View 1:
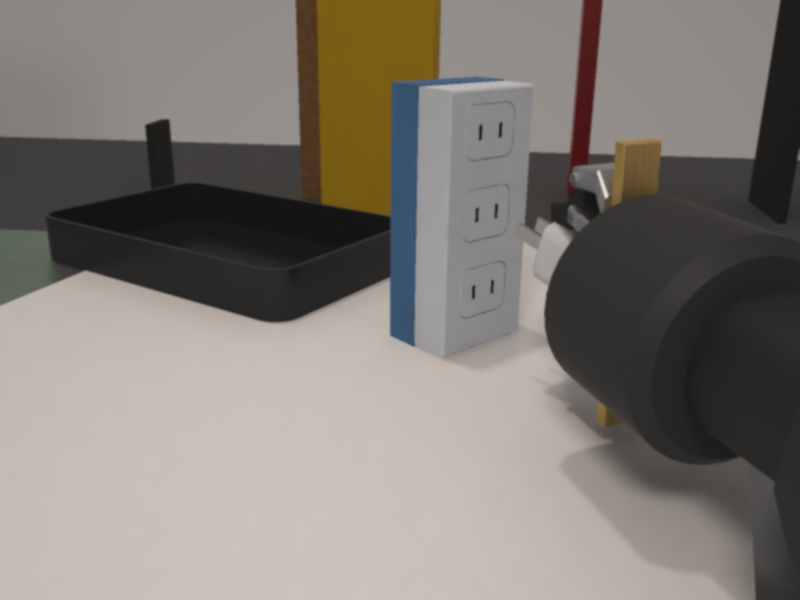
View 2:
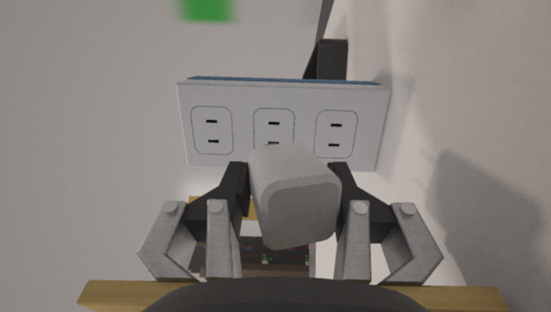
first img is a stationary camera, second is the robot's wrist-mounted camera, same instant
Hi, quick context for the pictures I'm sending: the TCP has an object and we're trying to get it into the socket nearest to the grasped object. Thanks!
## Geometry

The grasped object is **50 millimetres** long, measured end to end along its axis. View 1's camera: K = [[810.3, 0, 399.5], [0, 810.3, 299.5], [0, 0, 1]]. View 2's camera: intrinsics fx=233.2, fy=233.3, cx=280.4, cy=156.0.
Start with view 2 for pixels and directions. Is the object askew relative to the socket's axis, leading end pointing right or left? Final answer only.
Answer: Left
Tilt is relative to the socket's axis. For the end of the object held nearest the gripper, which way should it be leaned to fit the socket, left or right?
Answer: left
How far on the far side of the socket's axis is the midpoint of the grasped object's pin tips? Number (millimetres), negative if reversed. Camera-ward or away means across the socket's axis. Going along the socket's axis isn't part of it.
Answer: 3.4
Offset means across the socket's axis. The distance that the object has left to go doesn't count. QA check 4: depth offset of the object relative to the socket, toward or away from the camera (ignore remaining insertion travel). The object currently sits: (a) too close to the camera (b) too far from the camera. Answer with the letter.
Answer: b
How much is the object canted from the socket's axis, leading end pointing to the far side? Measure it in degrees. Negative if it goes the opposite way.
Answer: 2
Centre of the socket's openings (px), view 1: (486, 213)
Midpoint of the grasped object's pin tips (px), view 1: (527, 226)
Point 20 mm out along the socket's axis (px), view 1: (519, 221)
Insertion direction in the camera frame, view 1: [-0.64, -0.27, 0.72]
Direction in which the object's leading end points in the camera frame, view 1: [-0.62, -0.51, 0.60]
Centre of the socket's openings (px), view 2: (273, 133)
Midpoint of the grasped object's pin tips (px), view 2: (270, 156)
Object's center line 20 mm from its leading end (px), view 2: (280, 174)
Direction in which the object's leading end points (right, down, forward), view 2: [-0.25, -0.39, 0.89]
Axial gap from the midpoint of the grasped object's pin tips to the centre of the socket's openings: 27.7 mm
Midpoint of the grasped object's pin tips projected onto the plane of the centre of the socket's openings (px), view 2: (273, 138)
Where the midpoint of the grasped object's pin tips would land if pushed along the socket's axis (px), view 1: (481, 213)
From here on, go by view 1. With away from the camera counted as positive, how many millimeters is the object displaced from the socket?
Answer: -3.3 mm
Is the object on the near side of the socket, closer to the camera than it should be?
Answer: Yes
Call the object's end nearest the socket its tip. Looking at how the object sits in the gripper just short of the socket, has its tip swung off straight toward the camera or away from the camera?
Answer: Its tip has swung 5° toward the camera.
